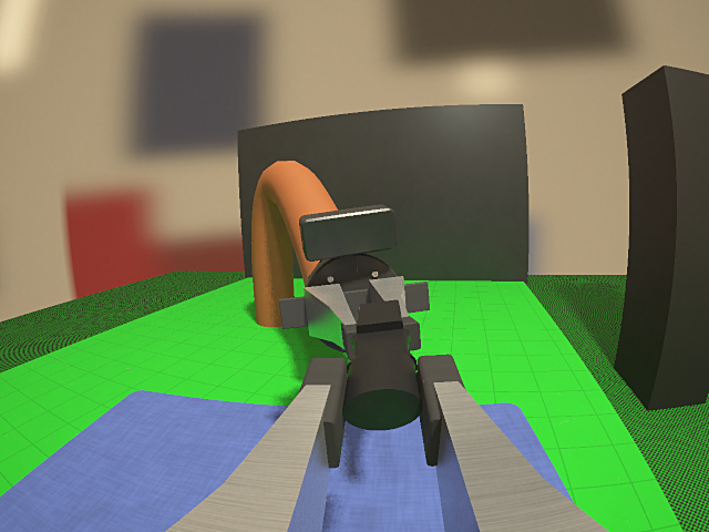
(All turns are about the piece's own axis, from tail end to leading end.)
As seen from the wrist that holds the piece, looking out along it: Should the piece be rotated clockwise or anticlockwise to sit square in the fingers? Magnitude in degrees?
5.4 degrees clockwise
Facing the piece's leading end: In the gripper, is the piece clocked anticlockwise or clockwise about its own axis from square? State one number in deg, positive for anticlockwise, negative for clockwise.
-5.4
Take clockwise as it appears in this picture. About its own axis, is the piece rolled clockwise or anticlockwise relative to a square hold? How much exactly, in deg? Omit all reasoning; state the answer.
5.4 degrees anticlockwise
